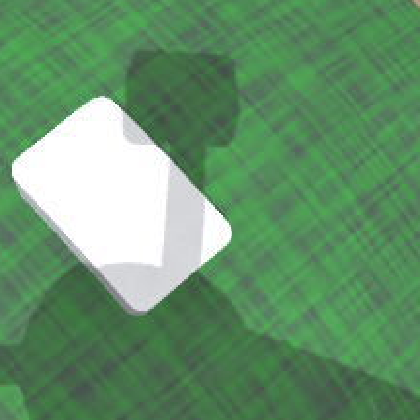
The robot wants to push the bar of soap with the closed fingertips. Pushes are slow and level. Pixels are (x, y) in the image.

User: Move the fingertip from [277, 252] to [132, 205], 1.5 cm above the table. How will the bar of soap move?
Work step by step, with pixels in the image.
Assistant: In the image, it goes mostly left.
The center of mass is at [120, 206].
The push's line passes through the center of mass.
Pushing left, through the center of mass, slides it with almost no turn.
Answer: It slides along with almost no turn.
